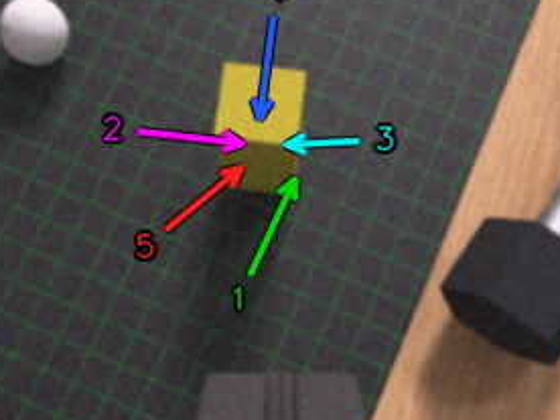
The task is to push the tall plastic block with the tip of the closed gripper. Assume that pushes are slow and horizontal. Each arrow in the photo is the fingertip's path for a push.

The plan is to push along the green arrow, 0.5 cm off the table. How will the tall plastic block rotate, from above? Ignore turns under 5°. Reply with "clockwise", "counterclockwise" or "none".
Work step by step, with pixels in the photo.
The push goes from [250, 273] to [294, 179].
In the photo, it goes mostly up.
The center of mass is at [262, 135]. Projected to the push's height, it's at [264, 157].
The push's line passes right of the center of mass.
Pushing up, right of the center of mass, turns it counterclockwise.
Answer: counterclockwise
